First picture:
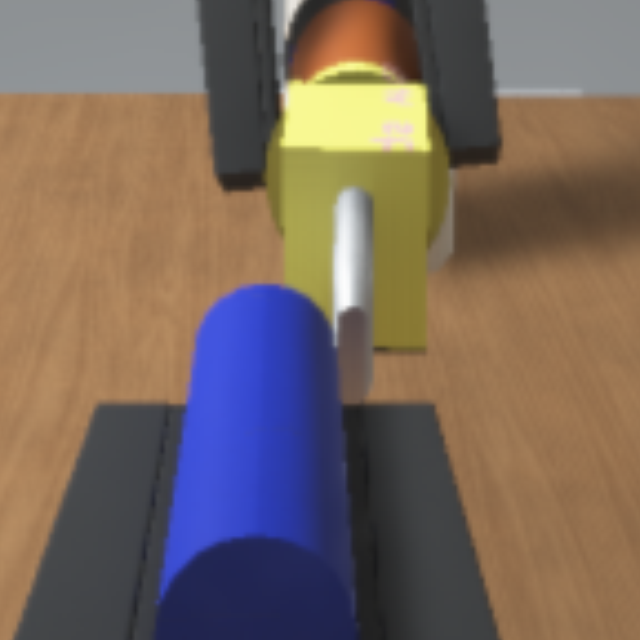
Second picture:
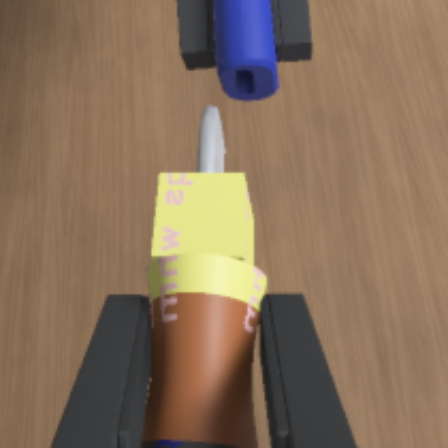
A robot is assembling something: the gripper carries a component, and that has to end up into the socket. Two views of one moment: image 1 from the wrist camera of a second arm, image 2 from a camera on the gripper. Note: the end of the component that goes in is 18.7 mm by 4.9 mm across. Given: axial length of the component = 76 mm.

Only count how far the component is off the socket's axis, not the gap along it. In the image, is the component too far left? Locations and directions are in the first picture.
No
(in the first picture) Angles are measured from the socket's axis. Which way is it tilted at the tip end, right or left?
left
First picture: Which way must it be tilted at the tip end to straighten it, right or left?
right
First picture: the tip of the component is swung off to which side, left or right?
left
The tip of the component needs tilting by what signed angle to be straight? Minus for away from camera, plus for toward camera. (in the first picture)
+10°
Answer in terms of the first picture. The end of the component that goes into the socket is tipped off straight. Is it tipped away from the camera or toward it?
away
